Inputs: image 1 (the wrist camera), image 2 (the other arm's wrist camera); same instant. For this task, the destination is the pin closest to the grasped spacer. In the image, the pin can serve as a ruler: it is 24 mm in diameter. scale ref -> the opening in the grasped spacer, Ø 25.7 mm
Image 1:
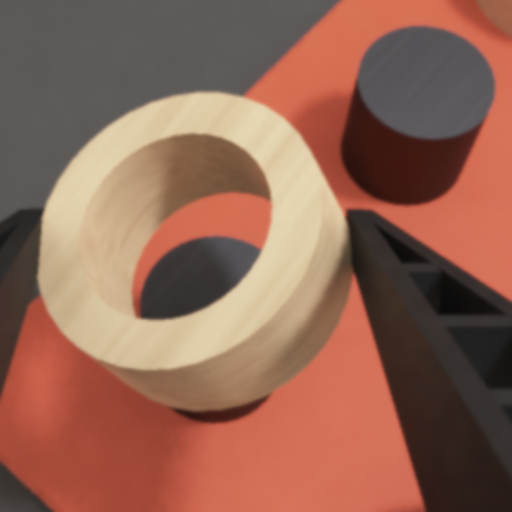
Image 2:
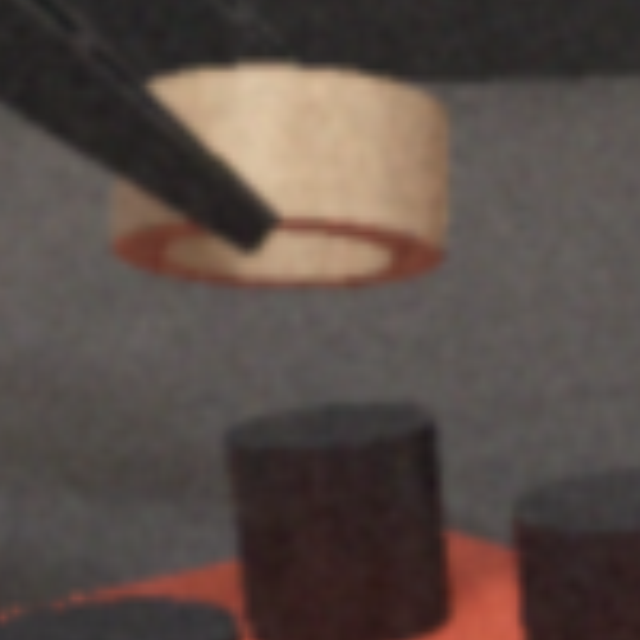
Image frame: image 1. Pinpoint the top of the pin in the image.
(216, 304)

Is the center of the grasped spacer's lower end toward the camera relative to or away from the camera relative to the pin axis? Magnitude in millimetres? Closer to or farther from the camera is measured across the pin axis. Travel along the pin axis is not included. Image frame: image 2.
1.6 mm away

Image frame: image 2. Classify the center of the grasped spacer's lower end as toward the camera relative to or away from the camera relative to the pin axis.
Away

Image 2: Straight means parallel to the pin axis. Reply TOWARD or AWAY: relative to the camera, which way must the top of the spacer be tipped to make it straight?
TOWARD

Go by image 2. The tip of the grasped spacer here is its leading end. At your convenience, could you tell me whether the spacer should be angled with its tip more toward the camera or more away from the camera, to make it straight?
Away

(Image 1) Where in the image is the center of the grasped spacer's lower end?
(217, 276)

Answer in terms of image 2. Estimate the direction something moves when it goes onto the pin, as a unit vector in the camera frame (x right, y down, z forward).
[0.11, 0.99, 0.09]

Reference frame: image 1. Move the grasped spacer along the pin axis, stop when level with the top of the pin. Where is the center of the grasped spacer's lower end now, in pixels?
(215, 329)

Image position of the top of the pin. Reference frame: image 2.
(330, 424)

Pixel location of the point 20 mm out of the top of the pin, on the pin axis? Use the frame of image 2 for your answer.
(312, 249)

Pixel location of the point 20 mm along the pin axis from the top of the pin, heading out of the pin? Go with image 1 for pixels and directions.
(219, 247)

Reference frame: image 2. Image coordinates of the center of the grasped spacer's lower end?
(278, 256)

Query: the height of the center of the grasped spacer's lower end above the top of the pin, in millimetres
19.4

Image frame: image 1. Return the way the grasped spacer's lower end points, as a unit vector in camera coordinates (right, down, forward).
[0.36, 0.43, 0.83]

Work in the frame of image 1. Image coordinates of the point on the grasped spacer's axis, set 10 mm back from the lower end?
(191, 245)

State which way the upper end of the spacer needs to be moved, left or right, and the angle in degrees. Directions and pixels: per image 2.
Left, 7.4 degrees

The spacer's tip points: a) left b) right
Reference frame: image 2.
a

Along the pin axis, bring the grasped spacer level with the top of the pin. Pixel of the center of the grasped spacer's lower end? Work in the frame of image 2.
(295, 425)

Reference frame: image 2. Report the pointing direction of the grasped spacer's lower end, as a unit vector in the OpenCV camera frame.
[-0.04, 0.97, -0.23]
